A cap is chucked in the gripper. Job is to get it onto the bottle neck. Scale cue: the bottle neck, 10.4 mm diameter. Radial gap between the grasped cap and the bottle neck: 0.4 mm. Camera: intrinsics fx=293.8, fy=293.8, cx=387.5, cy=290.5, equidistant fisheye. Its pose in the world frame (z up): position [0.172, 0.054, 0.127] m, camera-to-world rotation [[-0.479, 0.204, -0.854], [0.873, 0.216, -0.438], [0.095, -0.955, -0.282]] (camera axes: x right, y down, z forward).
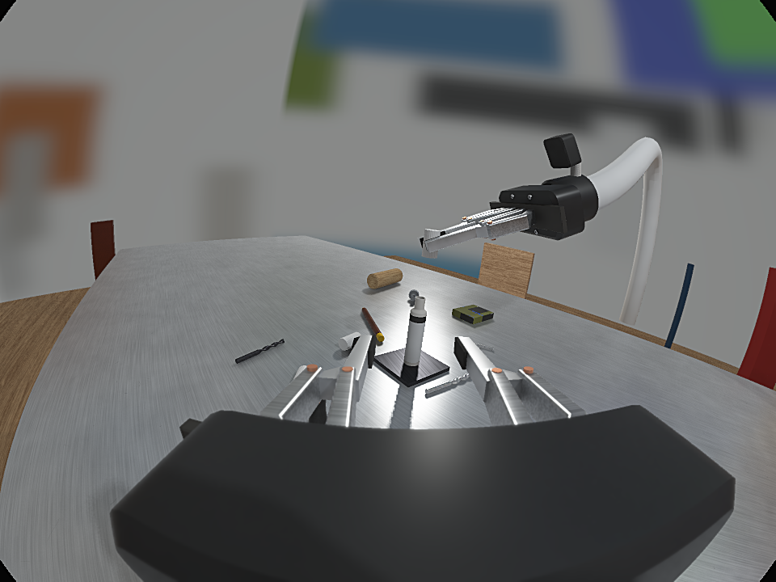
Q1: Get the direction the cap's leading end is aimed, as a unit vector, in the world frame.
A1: [0.00, 0.00, -1.00]

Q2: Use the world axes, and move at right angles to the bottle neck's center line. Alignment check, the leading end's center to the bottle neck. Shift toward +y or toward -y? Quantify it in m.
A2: -y, 0.0028 m

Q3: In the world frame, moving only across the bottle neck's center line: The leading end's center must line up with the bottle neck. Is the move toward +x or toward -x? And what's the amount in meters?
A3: Can't tell exactly from this view: somewhere between 0.0010 m -x and 0.0090 m +x. A closer look or another angle would help.

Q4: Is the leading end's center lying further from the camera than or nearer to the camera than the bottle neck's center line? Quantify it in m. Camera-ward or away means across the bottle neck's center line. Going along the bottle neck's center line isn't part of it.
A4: Hard to tell from this view: somewhere between 0.0100 m nearer and 0.0040 m further. I'd look again from closer, or from another side.

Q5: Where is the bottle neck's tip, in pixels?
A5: (420, 297)

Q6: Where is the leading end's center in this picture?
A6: (429, 256)

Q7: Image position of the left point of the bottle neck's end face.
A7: (415, 296)

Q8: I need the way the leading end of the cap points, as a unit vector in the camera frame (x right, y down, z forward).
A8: [-0.10, 0.95, 0.28]

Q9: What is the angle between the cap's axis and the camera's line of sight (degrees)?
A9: 81 degrees

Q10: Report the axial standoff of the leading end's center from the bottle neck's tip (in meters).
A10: 0.0419 m

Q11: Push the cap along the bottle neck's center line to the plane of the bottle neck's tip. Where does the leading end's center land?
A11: (423, 297)
